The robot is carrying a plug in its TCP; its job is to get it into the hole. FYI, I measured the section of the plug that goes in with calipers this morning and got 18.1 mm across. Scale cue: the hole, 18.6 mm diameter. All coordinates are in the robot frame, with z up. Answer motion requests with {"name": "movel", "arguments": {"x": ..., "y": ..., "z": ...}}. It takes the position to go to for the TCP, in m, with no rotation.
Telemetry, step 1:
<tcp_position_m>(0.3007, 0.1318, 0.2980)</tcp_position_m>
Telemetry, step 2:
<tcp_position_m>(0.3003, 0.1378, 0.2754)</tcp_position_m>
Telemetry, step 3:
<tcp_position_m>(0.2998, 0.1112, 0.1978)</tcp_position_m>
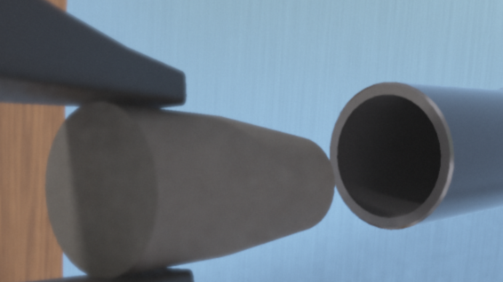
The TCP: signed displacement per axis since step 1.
(-0.0009, -0.0206, -0.1002)

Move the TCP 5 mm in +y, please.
{"name": "movel", "arguments": {"x": 0.2998, "y": 0.1162, "z": 0.1978}}

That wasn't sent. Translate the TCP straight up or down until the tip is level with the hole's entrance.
{"name": "movel", "arguments": {"x": 0.2998, "y": 0.1112, "z": 0.1868}}
